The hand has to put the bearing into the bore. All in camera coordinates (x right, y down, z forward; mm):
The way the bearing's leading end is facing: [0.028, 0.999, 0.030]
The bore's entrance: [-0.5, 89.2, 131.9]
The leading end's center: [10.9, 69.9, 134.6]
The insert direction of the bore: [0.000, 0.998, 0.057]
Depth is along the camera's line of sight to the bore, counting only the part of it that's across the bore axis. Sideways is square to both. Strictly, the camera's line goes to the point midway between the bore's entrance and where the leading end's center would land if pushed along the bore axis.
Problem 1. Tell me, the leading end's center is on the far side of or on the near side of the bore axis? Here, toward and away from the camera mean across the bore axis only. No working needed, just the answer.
far side
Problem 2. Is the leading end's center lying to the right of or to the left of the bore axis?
right
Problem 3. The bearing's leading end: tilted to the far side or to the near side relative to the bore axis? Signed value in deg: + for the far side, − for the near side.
-1
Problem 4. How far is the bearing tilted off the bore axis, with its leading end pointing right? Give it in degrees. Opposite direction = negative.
2
